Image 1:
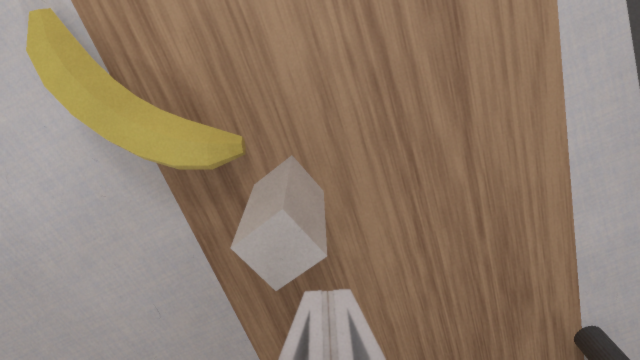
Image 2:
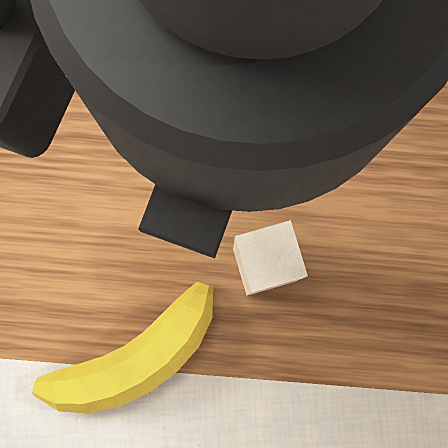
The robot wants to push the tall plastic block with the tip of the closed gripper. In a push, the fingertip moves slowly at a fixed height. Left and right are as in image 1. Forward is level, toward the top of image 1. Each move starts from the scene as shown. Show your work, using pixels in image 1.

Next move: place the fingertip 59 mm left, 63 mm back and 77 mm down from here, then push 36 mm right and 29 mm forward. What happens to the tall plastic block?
Center of mass: (284, 214)
Path: (203, 302) to (272, 253)
The push is 65 mm up, and the edge of the base is 15 mm past the center of mass.
Tipping takes table friction over about 0.2, and most tables have more.
Answer: It starts to tip over.

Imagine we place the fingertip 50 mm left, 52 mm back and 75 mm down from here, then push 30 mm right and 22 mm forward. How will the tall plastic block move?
Center of mass: (284, 214)
Path: (218, 286) to (278, 246)
The push is 67 mm up, and the edge of the base is 15 mm past the center of mass.
Tipping takes table friction over about 0.2, and most tables have more.
Answer: It starts to tip over.
